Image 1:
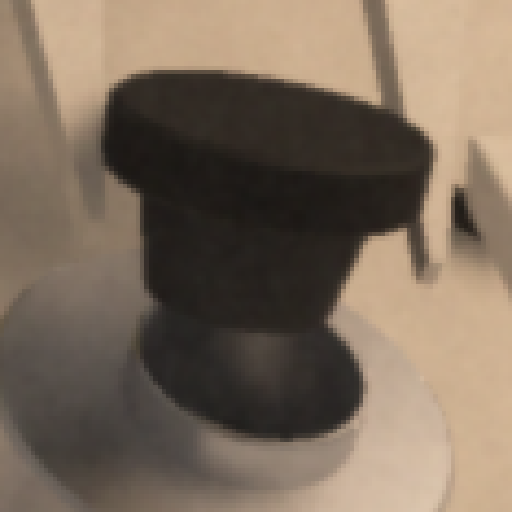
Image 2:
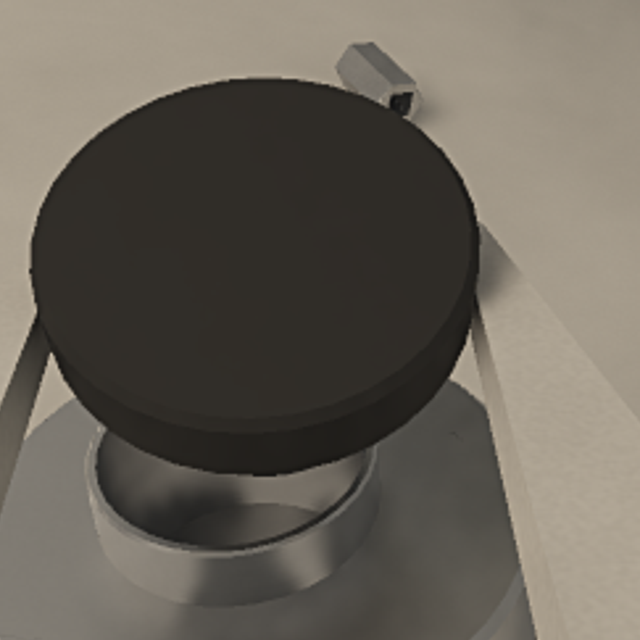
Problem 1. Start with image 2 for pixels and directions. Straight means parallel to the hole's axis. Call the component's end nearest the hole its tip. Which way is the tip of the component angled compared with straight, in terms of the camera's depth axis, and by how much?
Away from the camera, 19°
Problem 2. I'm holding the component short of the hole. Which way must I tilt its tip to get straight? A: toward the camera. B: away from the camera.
A
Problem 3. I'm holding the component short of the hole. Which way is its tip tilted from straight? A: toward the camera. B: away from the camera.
B
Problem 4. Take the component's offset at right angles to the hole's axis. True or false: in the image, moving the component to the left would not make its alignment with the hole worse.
True
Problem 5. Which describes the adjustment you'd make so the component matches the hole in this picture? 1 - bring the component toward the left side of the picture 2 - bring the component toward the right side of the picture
1
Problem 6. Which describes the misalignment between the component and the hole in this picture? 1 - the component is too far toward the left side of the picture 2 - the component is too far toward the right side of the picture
2
